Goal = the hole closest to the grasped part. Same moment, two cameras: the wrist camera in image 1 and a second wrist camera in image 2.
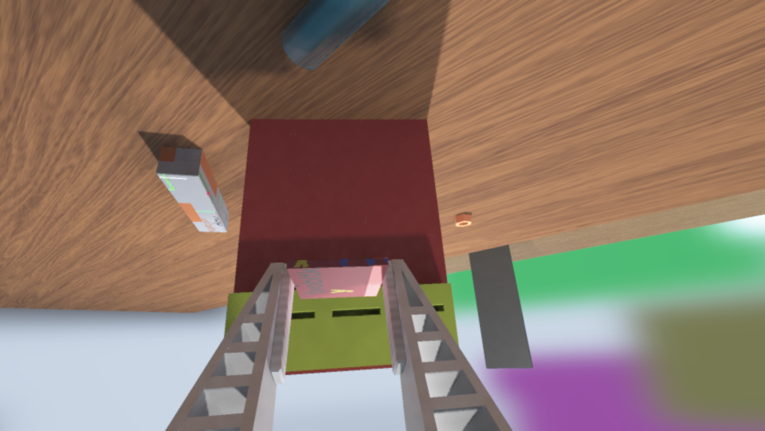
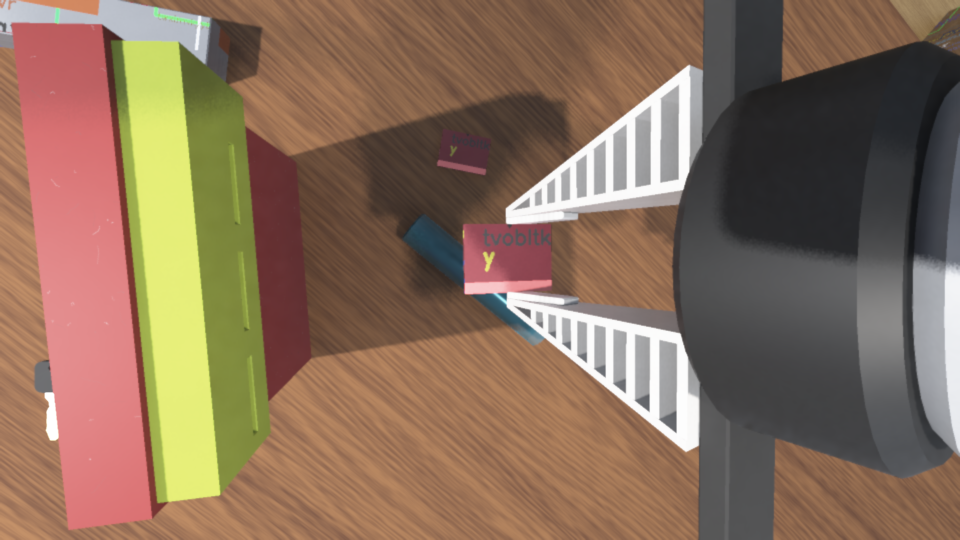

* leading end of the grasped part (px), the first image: [339, 294]
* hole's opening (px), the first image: [356, 312]
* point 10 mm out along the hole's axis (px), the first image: [356, 310]
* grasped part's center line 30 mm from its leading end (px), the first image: [338, 265]
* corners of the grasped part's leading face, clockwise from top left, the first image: [301, 292], [375, 289], [376, 296], [300, 299]
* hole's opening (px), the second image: [243, 291]
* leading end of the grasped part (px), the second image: [464, 259]
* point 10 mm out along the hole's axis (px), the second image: [276, 288]
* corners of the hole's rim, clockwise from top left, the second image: [238, 252], [242, 252], [248, 328], [244, 330]
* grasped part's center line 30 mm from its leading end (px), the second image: [545, 257]
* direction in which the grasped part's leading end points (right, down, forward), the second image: [-0.97, 0.03, -0.23]
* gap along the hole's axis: 71.9 mm
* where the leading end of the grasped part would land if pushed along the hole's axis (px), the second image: [241, 272]
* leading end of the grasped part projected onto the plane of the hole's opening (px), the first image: [344, 313]
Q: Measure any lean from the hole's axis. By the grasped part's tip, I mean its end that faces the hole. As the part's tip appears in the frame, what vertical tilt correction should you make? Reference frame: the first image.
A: Tip tilted up
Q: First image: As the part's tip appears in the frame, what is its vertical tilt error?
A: Tip tilted down
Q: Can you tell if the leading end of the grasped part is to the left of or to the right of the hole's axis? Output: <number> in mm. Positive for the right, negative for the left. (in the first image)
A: -6.1
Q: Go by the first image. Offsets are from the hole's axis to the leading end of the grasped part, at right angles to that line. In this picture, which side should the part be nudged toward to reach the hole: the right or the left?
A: It should be nudged toward the right.
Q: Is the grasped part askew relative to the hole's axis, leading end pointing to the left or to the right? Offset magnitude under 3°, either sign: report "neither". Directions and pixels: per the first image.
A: neither
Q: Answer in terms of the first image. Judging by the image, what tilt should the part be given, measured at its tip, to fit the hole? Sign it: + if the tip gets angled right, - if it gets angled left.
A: 2°
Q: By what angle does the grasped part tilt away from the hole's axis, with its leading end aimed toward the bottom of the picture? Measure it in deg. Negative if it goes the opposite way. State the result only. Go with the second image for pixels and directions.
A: -2
